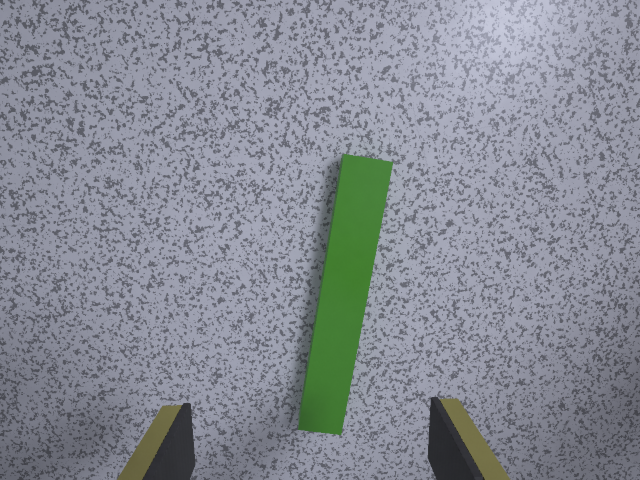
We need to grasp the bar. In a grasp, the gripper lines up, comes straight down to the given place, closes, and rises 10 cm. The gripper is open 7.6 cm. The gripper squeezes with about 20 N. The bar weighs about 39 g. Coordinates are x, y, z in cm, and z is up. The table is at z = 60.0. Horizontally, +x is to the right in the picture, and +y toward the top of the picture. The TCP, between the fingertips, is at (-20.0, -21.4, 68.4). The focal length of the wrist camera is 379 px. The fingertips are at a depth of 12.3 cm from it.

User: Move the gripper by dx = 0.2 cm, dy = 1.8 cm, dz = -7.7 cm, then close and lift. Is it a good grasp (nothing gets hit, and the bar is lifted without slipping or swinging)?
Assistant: Yes

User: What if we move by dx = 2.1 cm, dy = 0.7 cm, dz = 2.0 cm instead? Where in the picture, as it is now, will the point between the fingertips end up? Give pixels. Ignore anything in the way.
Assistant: (390, 456)

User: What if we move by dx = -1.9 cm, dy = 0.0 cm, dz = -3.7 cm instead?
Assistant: (266, 371)

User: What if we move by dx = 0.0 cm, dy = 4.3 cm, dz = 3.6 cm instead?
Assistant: (312, 365)

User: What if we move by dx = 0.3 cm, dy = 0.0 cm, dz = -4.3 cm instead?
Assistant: (317, 363)

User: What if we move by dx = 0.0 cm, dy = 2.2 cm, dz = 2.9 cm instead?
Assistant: (314, 432)

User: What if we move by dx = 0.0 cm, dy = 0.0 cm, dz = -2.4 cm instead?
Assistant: (311, 388)
